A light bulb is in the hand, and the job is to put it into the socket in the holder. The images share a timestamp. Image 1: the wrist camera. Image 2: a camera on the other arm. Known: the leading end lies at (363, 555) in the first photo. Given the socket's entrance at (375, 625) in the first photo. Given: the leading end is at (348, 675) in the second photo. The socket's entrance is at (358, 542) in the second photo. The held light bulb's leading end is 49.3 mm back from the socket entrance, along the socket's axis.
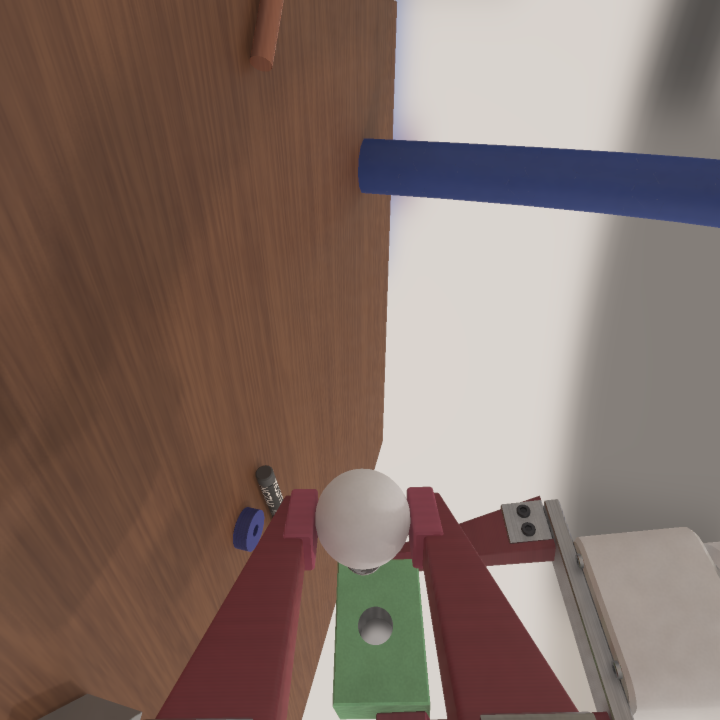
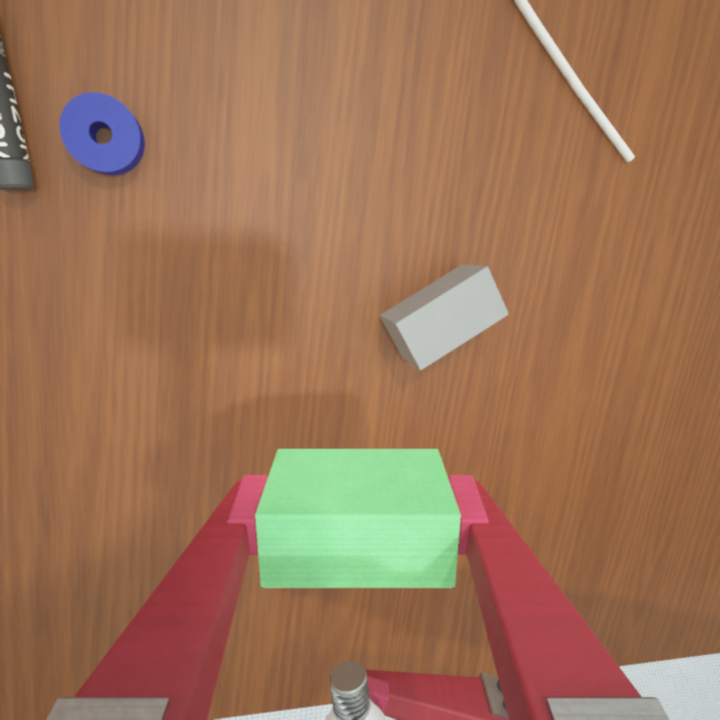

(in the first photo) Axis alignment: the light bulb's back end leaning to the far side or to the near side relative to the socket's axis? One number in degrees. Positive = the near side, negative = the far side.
6

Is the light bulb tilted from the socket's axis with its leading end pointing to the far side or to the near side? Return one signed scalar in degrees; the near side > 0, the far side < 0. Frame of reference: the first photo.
-6

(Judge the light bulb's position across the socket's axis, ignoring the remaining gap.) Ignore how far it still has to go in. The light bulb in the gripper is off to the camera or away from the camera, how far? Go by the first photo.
Away from the camera, 3.2 mm.

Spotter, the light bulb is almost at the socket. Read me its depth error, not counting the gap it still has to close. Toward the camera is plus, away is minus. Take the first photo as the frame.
-3.2 mm

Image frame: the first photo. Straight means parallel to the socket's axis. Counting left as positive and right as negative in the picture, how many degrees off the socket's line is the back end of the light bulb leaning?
-3°

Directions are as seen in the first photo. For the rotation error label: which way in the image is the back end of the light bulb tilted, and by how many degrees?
Right, 3°
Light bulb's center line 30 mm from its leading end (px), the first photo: (362, 511)
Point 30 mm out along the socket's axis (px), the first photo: (368, 592)
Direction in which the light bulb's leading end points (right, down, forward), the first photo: [0.02, 0.67, 0.75]
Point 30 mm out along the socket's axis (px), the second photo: (358, 627)
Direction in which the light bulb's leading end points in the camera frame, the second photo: [-0.09, -0.97, -0.22]
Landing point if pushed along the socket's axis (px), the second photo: (347, 542)
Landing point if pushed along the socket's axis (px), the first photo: (375, 615)
